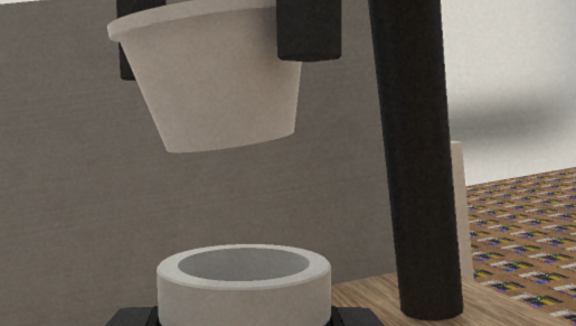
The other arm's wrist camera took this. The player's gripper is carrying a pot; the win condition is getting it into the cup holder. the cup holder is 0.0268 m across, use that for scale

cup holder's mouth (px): (243, 262)
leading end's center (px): (230, 140)
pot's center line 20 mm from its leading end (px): (213, 30)
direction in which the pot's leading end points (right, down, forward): [0.14, 0.97, 0.18]
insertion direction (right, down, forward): [0.02, 0.99, 0.12]
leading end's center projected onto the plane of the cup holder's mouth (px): (233, 271)
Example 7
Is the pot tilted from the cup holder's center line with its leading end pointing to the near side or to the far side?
far side
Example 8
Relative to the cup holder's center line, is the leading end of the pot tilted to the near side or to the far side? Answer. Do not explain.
far side
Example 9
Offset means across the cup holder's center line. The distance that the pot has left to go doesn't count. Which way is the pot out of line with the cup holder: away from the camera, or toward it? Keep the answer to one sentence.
It is out of line toward the camera.
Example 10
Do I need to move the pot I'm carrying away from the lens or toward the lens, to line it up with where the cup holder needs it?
I need to move it away from the lens.
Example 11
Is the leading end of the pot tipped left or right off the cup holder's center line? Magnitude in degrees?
right, 7 degrees
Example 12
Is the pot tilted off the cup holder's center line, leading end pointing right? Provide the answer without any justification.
yes
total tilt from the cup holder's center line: 8 degrees
